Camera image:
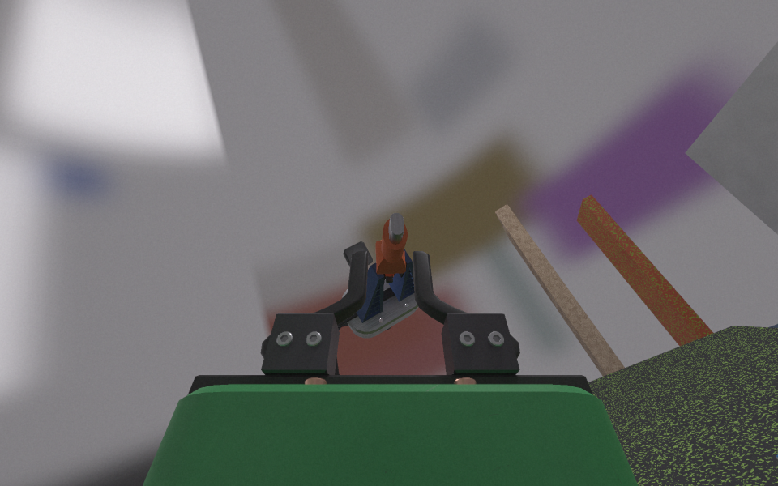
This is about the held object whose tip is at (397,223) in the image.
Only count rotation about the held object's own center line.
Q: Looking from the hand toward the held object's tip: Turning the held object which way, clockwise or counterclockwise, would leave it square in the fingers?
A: clockwise
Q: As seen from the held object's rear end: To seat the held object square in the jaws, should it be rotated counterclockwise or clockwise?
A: clockwise
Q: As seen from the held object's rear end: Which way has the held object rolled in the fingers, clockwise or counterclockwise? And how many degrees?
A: counterclockwise, 27°
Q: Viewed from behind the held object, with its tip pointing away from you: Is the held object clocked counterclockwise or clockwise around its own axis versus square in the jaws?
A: counterclockwise
